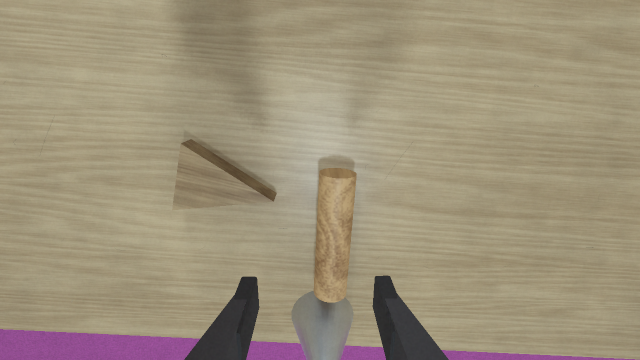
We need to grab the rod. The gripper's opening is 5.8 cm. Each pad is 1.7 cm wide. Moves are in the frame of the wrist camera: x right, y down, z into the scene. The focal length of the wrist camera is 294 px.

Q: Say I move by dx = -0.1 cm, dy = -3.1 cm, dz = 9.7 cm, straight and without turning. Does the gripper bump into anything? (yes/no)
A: no

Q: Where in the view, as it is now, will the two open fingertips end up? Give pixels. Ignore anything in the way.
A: [281, 210] and [350, 210]

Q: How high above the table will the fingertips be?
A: 6.6 cm
